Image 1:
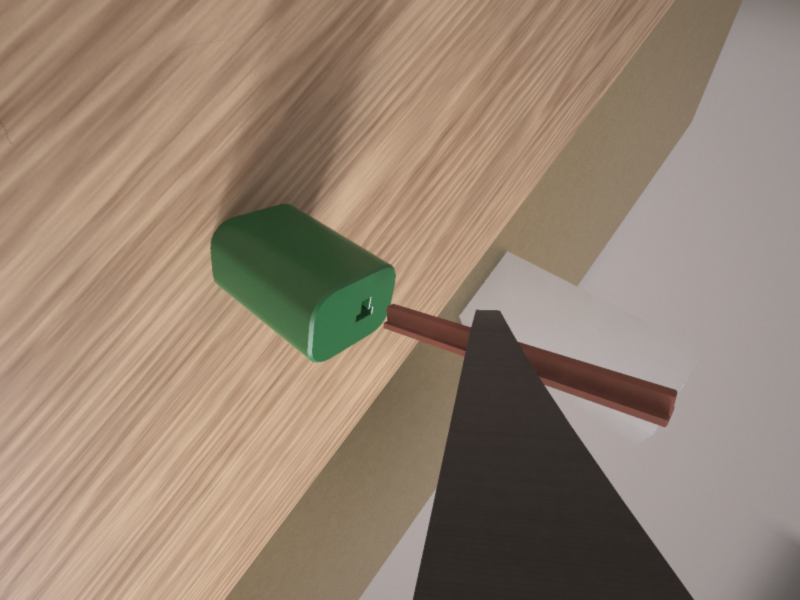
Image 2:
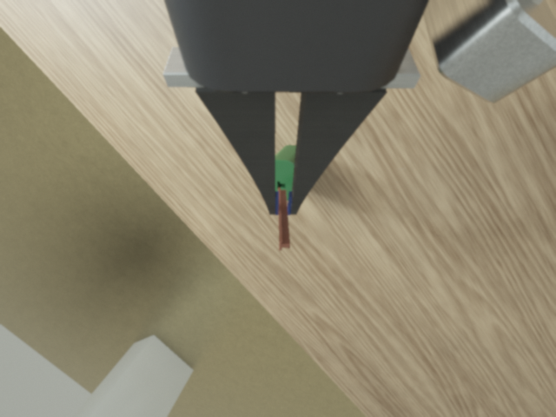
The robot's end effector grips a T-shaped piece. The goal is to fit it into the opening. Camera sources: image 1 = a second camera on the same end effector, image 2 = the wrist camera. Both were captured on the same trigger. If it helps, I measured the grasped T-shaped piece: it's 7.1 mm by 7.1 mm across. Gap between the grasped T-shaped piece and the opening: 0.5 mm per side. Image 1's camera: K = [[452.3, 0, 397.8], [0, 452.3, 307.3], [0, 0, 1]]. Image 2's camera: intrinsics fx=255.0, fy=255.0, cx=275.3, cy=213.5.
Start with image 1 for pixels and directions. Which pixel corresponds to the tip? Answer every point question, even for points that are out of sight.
(389, 314)
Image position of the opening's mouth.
(365, 309)
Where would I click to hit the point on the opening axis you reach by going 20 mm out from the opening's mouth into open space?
(409, 339)
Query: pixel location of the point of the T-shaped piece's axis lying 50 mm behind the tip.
(530, 360)
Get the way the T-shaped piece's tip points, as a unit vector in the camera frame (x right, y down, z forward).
[-0.77, -0.24, 0.59]
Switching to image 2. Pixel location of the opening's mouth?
(281, 185)
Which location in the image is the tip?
(282, 191)
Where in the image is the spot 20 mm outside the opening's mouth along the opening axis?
(275, 194)
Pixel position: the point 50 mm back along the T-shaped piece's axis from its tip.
(283, 218)
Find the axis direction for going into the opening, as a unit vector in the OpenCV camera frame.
[0.30, -0.48, 0.82]
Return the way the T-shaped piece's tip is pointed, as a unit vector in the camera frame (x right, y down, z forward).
[0.00, -0.50, 0.87]
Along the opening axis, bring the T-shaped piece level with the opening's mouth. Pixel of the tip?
(284, 186)
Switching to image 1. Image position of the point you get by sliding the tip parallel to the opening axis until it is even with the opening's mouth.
(368, 300)
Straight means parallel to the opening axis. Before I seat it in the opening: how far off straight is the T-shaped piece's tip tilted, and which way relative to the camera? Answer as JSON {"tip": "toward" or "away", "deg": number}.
{"tip": "away", "deg": 12}
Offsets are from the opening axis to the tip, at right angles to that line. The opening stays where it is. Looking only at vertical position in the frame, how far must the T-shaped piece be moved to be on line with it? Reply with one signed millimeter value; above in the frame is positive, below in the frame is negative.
-3 mm
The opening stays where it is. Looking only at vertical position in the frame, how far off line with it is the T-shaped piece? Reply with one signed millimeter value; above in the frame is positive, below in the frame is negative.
+3 mm
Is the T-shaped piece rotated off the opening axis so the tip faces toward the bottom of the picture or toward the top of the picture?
Down
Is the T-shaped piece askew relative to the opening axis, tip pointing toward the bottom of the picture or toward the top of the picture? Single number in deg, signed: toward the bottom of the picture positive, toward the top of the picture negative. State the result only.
12
